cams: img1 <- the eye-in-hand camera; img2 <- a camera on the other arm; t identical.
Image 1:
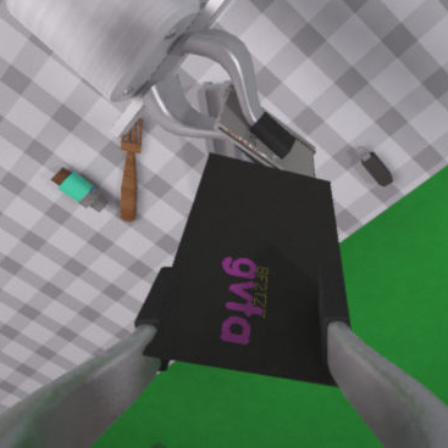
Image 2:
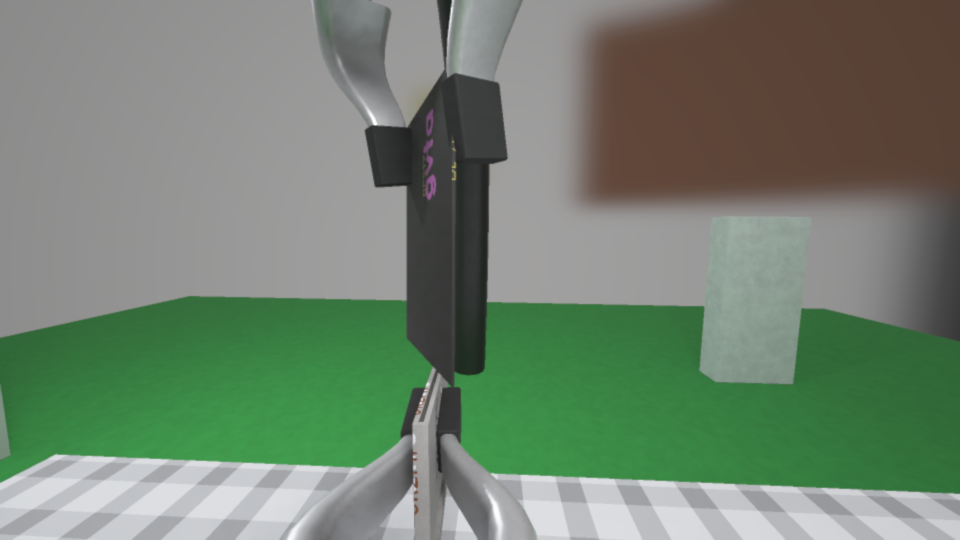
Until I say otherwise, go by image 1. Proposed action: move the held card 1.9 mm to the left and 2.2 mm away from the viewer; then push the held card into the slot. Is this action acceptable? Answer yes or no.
No. Twist the held card 24.1° clockwise, as seen from its rear end. Then make that move, and slide it straight in.
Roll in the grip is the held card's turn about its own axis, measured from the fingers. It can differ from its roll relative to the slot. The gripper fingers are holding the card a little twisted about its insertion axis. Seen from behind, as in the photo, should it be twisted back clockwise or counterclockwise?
Counterclockwise
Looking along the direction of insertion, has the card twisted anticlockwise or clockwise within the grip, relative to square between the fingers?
clockwise
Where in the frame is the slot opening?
(267, 161)
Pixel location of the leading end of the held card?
(271, 167)
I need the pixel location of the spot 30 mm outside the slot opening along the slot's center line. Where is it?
(263, 204)
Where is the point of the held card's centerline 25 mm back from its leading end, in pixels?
(268, 206)
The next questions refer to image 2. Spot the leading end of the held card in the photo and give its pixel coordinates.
(425, 357)
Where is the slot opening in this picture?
(434, 379)
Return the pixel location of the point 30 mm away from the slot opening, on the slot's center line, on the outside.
(432, 291)
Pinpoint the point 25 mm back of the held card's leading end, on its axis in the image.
(425, 283)
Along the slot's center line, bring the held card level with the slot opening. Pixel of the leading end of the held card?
(425, 379)
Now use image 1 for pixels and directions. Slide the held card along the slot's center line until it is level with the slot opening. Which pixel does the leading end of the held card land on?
(271, 158)
